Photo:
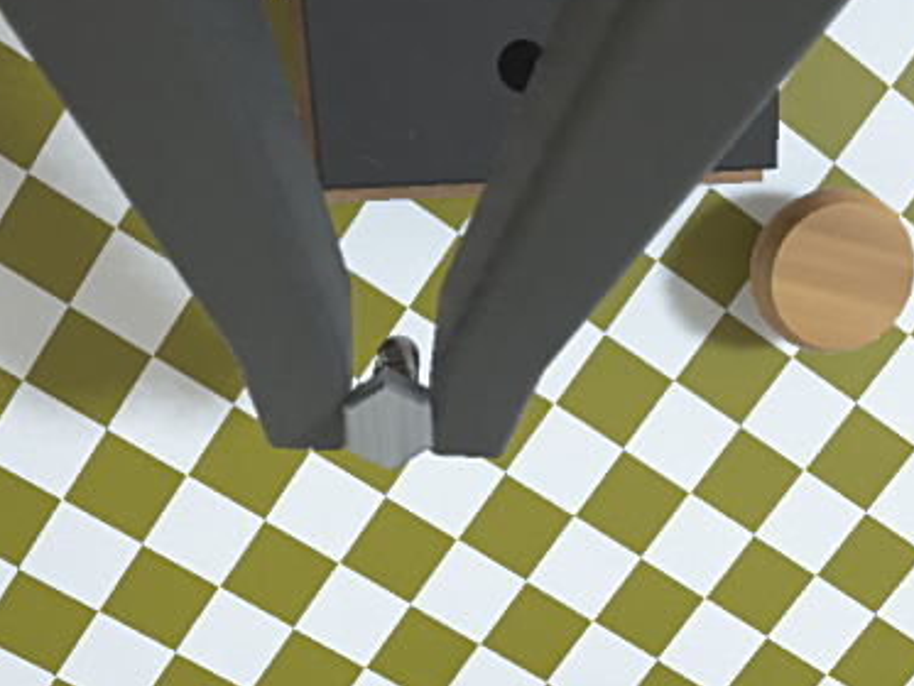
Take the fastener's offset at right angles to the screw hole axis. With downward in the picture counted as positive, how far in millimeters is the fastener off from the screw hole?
+37.6 mm
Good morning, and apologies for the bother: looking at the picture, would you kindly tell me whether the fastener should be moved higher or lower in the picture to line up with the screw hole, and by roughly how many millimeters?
Higher, by 37.6 mm
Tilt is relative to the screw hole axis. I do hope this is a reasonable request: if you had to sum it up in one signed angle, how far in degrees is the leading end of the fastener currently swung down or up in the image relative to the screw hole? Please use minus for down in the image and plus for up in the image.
+1.6°
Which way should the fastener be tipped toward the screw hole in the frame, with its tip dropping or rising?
dropping
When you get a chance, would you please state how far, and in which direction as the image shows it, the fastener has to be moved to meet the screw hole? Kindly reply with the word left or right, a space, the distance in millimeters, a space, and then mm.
right 17.4 mm
